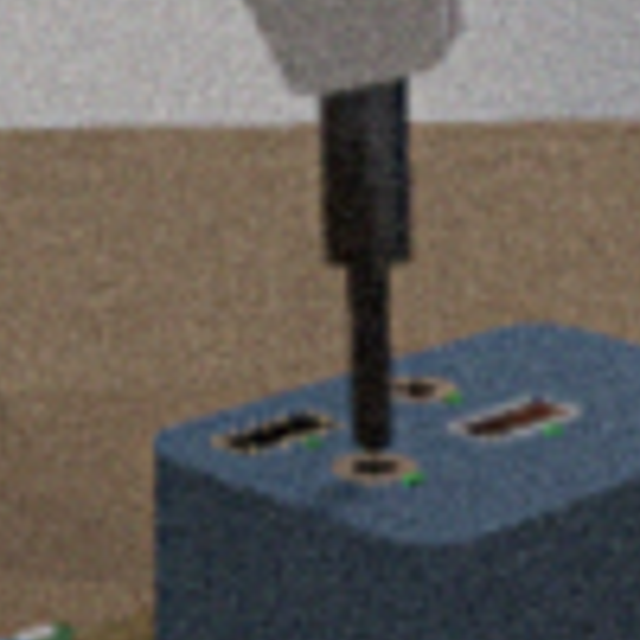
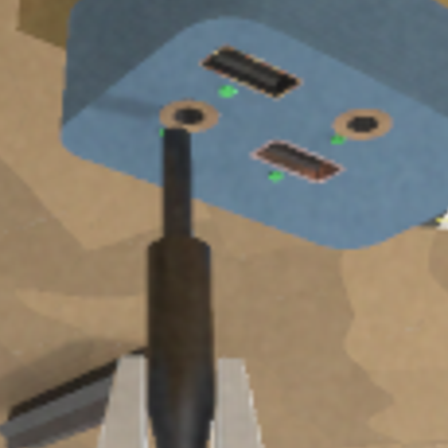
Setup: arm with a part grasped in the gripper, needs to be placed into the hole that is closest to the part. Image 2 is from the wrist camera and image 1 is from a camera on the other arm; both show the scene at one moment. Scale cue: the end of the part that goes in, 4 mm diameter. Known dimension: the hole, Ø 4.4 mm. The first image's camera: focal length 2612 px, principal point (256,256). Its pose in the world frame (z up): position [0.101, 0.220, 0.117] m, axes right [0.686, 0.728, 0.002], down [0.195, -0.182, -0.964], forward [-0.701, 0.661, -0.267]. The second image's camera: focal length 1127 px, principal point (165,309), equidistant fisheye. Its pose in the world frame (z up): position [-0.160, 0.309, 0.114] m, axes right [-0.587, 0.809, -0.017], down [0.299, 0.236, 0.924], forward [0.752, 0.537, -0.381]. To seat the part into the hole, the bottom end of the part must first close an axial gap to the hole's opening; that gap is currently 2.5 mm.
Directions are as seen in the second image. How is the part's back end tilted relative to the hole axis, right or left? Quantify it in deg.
right, 1.6°
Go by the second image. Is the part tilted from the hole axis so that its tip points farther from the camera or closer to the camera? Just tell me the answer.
farther
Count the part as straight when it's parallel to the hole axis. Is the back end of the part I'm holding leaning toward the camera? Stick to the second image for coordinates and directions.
Yes.
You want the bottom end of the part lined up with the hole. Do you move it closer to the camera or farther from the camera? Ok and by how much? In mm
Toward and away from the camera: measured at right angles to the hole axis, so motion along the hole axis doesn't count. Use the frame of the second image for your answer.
0 mm
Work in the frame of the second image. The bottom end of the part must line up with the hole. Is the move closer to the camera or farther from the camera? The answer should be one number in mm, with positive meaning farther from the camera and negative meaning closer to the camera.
0
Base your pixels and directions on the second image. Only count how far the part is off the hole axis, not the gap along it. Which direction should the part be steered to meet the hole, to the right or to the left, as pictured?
It should be steered to the right.
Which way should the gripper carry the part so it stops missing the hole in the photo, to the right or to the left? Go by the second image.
It should carry it to the right.
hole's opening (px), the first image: (374,467)
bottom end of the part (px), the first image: (373,448)
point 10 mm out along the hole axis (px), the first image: (376,365)
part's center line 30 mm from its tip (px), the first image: (364,128)
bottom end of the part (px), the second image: (176,131)
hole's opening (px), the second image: (188,116)
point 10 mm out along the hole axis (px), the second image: (188,181)
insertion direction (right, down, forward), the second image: [0.02, -0.92, 0.38]
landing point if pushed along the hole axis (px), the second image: (176,116)
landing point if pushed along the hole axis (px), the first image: (372,473)
